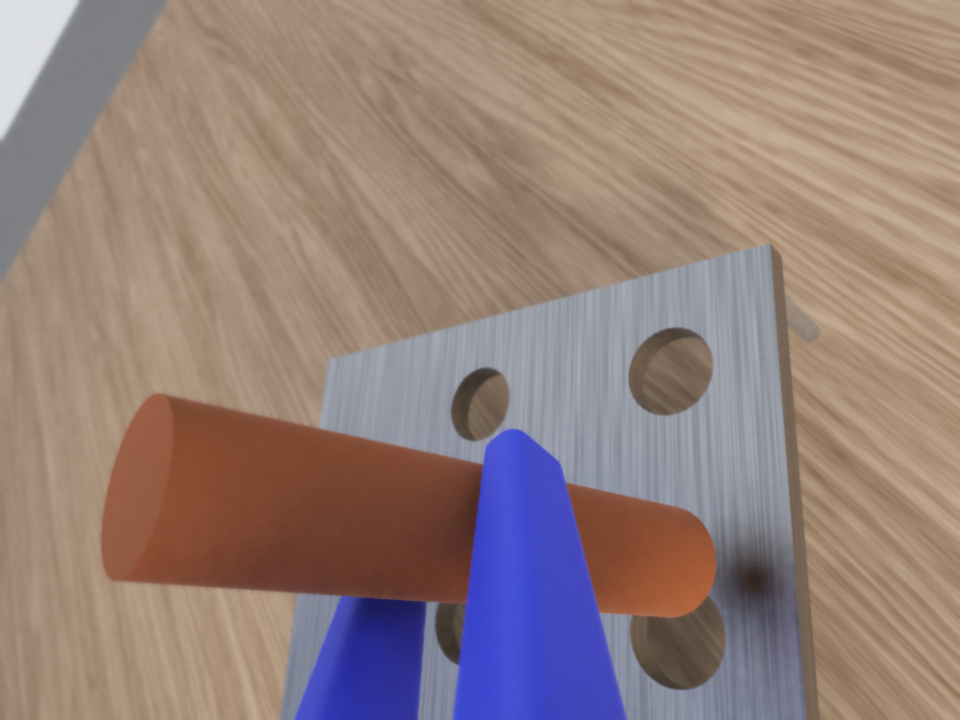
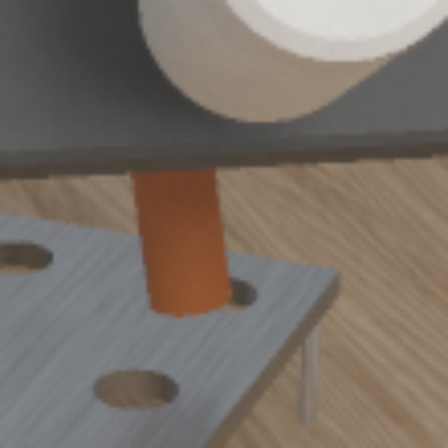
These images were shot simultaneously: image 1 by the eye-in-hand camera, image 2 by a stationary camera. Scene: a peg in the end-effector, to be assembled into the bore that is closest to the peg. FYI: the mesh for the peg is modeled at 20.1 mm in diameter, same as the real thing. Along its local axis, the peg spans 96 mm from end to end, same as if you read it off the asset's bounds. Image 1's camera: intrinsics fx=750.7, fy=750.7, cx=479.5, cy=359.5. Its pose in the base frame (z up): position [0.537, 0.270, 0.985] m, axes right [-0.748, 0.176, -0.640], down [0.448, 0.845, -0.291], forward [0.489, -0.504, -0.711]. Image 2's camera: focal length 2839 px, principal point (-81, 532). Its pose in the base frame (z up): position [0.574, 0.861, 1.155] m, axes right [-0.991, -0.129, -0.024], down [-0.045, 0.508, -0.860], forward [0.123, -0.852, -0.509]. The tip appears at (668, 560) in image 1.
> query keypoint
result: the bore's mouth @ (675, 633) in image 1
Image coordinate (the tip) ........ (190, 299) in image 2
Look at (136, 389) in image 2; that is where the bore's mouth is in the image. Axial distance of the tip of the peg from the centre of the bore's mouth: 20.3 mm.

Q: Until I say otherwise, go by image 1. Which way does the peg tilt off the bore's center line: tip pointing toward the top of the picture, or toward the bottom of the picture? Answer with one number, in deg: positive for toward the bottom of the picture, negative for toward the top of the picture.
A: -2
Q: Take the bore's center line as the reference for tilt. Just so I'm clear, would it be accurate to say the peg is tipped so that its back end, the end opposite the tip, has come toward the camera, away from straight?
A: No
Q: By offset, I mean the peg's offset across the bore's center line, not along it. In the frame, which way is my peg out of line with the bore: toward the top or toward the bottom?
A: top
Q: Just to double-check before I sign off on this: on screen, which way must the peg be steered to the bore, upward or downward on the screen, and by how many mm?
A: Downward, 13.5 mm
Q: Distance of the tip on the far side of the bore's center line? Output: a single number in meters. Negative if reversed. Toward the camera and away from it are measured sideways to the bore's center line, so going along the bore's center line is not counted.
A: -0.0075
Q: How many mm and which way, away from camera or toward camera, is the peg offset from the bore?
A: 7.5 mm toward the camera.
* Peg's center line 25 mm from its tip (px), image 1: (578, 547)
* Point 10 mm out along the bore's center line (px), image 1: (652, 632)
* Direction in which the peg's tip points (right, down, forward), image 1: [0.75, 0.25, 0.61]
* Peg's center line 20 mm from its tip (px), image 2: (179, 223)
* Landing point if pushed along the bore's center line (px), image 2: (188, 373)
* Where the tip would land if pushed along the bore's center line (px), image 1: (713, 570)
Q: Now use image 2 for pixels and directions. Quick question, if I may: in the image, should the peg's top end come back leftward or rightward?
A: It should come back 8° rightward.
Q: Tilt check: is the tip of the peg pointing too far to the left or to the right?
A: right
